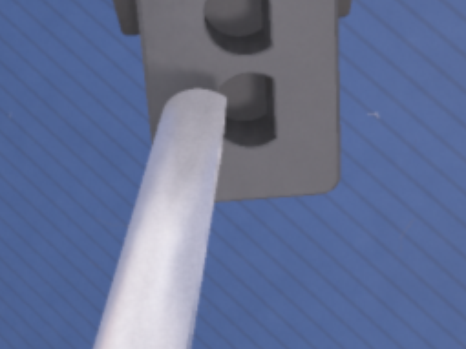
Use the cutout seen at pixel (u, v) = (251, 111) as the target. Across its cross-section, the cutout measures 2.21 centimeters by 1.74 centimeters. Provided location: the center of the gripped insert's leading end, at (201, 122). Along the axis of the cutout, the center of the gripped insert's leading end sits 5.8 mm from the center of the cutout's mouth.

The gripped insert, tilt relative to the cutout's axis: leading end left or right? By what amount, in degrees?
right, 12°
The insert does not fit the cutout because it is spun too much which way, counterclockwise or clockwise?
clockwise
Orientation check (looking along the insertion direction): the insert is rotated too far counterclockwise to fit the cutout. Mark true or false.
False
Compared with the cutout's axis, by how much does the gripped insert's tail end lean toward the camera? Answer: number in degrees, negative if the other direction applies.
-12
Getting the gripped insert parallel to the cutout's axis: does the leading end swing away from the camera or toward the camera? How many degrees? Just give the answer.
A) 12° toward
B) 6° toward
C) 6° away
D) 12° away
D
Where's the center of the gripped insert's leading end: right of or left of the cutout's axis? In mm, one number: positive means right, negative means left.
-14.1
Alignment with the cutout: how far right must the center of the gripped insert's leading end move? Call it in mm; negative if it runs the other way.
14.1
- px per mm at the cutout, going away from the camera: 3.3
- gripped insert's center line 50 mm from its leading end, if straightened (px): (210, 218)
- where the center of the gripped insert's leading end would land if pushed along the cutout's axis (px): (200, 114)
